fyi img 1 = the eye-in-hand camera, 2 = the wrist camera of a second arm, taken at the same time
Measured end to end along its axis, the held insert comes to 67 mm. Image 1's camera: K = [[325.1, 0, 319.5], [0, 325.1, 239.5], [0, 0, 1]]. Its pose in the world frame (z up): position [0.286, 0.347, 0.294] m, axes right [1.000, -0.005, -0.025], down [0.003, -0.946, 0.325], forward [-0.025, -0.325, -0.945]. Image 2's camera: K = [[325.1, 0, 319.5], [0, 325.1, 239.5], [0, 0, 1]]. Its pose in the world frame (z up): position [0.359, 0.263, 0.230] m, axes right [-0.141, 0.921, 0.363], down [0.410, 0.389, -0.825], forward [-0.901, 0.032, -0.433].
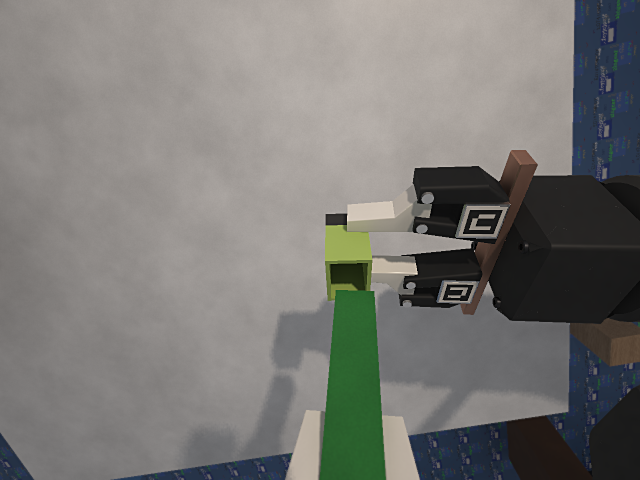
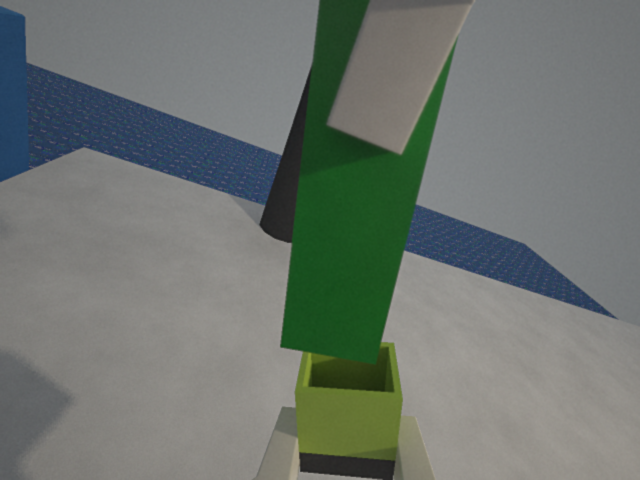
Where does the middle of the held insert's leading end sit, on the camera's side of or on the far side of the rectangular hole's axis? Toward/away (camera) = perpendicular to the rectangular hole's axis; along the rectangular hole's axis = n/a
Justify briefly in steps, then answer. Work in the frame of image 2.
Image 2: tip at (329, 335), rectangular hole at (348, 365)
Image 1: tip at (354, 310), rectangular hole at (348, 281)
Let g be the gap along the axis, d the offset away from image 2's camera, and s the offset to the right in image 2
s ≈ -4.8 mm
In image 2 it looks 6.6 mm out along the axis: 0.7 g + 0.71 d + 0.03 s = 6.6
In image 1 it looks 1.8 mm across the axis (right is positive): -1.0 d = 1.8
Solving: g = 11.5 mm, d = -1.8 mm
=> Camera's side

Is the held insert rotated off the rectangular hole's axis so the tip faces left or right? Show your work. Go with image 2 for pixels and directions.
Tip at (329, 335)
30 mm back along its center line: (350, 218)
If it were straight, that would be at (328, 220)
The difference has a component of 21.6 px right
At about 4.8 px/mm, that's 21.6 / 4.8 = 4.5 mm
Its tail end leans asin(4.5 / 30) = 9° that way, so its tip points left
=> Left

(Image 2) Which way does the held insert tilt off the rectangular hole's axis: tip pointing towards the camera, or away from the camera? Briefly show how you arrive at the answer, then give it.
Tip at (329, 335)
30 mm back along its center line: (350, 218)
If it were straight, that would be at (328, 220)
The difference has a component of 3.2 px away from the camera
At about 1.7 px/mm, that's 3.2 / 1.7 = 1.9 mm
Its tail end leans asin(1.9 / 30) = 4° that way, so its tip points towards the camera
=> Towards

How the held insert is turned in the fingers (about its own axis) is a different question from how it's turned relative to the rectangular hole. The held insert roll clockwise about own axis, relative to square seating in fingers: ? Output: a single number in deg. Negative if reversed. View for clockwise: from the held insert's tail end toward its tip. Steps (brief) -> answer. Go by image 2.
Across its tip, its midline runs from (286, 327) to (373, 342)
Square in the fingers, that would run from (286, 327) to (373, 342)
So it's rolled about 0°
=> 0
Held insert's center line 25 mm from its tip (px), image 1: (354, 363)
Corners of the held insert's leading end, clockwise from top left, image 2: (291, 310), (371, 324), (375, 364), (279, 347)
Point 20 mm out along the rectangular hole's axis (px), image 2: (350, 301)
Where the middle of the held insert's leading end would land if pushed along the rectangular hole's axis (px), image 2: (329, 369)
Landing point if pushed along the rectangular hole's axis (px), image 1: (353, 288)

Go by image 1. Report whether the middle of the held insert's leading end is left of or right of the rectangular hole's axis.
Right
